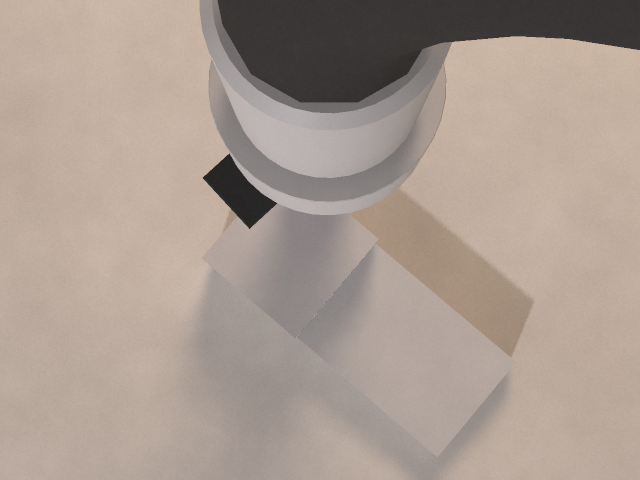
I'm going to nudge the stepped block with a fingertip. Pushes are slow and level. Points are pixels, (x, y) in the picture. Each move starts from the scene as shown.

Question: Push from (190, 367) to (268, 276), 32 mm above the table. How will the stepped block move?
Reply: It slides, and turns clockwise by about 15° (seen from above).

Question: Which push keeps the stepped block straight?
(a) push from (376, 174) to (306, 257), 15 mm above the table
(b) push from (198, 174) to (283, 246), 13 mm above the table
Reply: (b)

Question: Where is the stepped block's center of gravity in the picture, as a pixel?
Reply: (333, 287)

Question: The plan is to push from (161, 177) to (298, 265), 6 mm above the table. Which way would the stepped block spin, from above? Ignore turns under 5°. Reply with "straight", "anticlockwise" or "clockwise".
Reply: straight

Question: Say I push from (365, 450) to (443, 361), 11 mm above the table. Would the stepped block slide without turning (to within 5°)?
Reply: No.

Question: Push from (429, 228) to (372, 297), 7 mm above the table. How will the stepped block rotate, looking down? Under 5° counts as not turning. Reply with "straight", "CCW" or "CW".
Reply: CW

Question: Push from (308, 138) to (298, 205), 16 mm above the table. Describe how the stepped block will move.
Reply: It slides, and turns counterclockwise by about 15° (seen from above).

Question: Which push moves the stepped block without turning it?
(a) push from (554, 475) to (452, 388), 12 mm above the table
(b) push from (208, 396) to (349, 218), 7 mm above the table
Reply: (a)

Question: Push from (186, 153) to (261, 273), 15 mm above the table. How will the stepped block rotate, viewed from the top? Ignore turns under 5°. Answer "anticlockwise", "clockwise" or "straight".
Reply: anticlockwise

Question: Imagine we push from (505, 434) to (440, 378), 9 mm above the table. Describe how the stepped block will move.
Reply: It slides along with almost no turn.

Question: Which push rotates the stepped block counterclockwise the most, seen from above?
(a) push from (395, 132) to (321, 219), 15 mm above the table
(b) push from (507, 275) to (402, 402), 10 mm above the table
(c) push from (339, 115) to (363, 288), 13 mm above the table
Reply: (a)

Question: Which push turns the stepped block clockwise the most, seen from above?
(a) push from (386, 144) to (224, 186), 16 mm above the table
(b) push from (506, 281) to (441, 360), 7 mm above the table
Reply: (b)
